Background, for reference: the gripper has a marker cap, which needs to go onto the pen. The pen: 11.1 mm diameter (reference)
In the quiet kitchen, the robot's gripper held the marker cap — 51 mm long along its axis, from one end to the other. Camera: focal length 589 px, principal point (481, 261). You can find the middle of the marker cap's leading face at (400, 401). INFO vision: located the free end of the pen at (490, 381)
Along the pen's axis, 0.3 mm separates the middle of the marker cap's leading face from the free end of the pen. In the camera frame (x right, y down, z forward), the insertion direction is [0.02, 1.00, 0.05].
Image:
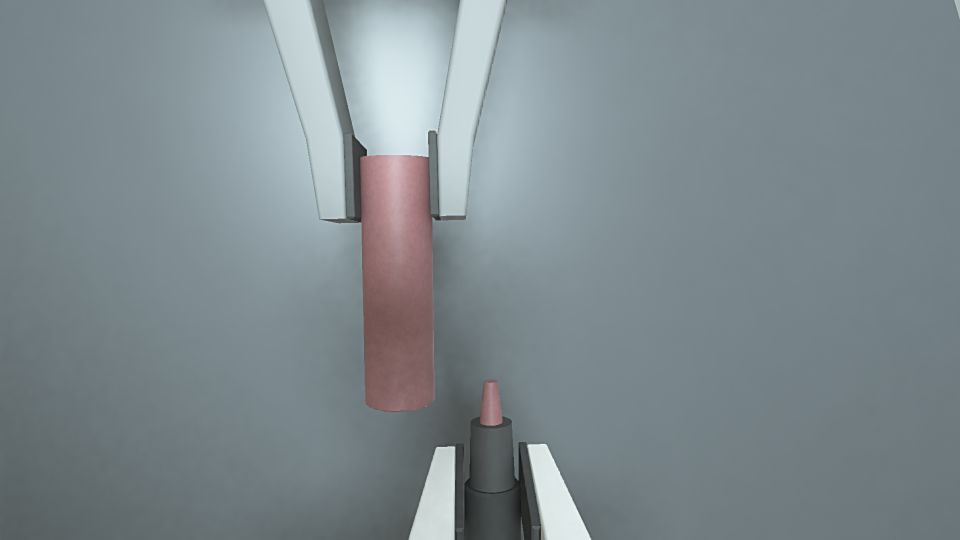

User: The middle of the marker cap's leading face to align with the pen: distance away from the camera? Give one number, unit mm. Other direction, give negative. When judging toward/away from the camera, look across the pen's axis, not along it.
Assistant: 15.5

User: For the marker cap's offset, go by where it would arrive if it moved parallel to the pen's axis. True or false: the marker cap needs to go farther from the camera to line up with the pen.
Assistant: True

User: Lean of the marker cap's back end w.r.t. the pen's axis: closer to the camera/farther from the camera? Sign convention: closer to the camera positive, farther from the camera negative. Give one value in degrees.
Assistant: 1.5

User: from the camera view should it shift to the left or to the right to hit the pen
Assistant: to the right

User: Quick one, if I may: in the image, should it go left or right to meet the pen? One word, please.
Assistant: right
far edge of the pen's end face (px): (489, 379)
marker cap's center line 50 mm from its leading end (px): (396, 161)
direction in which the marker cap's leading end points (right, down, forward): [0.01, 1.00, 0.08]
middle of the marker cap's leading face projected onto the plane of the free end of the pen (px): (400, 402)
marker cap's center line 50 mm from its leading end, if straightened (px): (394, 162)
